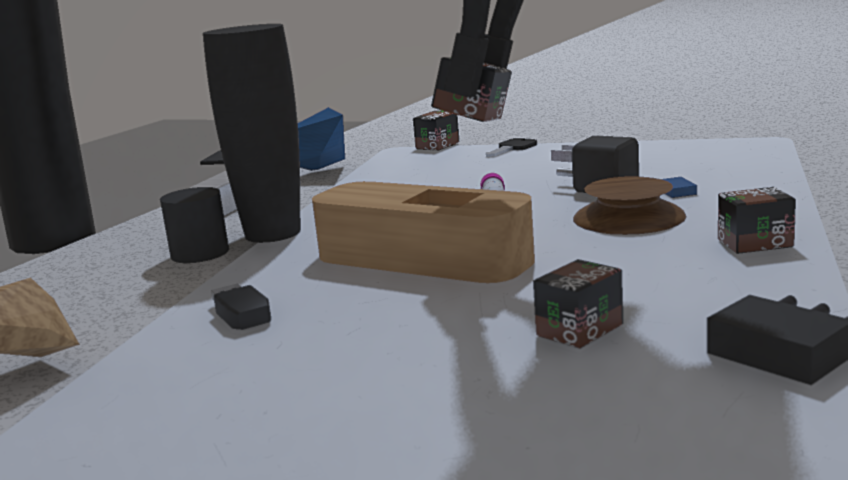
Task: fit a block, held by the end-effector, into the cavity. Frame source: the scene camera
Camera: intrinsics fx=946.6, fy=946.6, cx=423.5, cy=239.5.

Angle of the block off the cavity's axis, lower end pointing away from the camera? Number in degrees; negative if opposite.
-2
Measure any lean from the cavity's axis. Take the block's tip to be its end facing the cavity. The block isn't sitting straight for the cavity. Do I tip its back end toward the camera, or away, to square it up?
Toward
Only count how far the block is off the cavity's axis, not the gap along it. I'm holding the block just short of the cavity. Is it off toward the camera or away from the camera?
It's off away from the camera.
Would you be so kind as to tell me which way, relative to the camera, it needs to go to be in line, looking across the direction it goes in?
Toward the camera
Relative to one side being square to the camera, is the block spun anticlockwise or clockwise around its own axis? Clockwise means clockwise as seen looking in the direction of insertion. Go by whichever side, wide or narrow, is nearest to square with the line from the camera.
clockwise
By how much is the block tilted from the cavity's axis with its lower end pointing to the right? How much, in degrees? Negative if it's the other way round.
-17
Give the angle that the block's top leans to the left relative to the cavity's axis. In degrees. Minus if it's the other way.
-17
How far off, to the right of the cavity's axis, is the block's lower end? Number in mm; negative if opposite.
13.3
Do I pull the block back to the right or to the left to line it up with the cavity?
left
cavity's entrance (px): [442, 198]
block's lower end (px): [466, 114]
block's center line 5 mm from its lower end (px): [468, 102]
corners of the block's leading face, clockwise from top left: [432, 107], [450, 106], [498, 119], [482, 122]
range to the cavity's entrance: 42.3 cm
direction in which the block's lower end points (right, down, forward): [-0.21, 0.94, 0.28]
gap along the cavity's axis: 35.8 mm
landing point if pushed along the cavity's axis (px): [472, 192]
